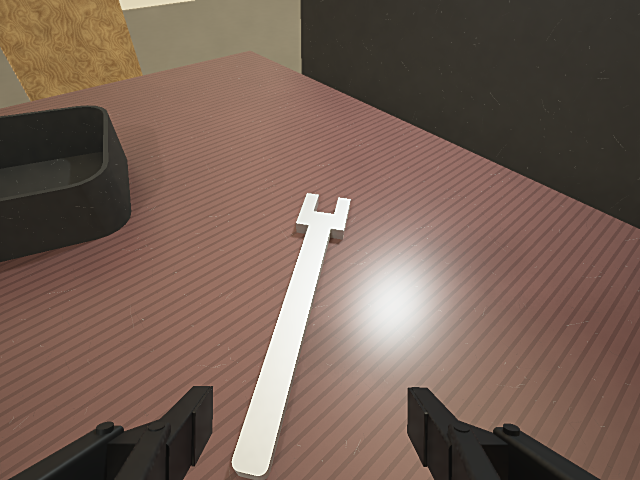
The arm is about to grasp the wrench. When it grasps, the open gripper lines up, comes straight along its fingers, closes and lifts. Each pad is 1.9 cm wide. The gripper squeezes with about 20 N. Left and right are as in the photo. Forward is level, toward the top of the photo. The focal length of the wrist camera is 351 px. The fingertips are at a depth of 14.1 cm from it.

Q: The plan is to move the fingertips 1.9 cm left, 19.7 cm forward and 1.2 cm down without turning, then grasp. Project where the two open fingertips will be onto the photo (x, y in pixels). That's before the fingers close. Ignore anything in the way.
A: [244, 162] and [339, 164]

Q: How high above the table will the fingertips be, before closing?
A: 10.2 cm

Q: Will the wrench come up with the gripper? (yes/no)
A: no

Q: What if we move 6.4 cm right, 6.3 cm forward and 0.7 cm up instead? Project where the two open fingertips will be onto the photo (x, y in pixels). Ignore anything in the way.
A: [361, 277] and [510, 279]

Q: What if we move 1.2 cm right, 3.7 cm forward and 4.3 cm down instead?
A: [264, 368] and [402, 369]
